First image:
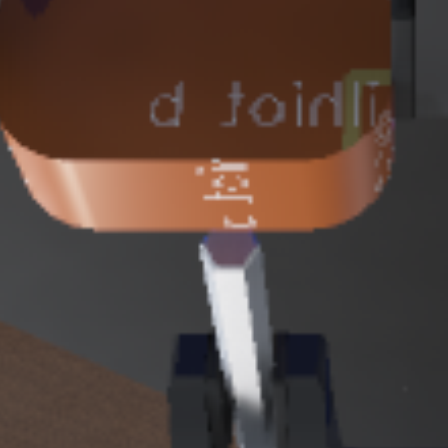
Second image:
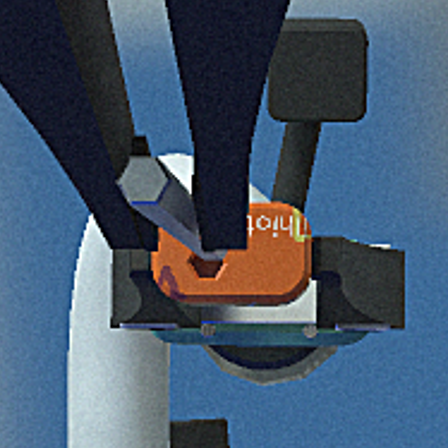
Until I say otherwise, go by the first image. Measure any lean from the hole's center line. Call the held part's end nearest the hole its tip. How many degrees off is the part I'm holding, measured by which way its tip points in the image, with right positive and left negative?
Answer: 1.6°

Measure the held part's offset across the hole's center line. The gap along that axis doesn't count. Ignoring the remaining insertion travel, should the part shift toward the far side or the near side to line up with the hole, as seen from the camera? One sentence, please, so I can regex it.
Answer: It should shift toward the far side.

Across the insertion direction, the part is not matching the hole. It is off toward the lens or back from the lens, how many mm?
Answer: Toward the lens, 1.7 mm.

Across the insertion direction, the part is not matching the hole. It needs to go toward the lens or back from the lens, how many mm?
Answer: Back from the lens, 1.7 mm.

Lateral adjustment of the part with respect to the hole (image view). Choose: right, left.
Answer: Left
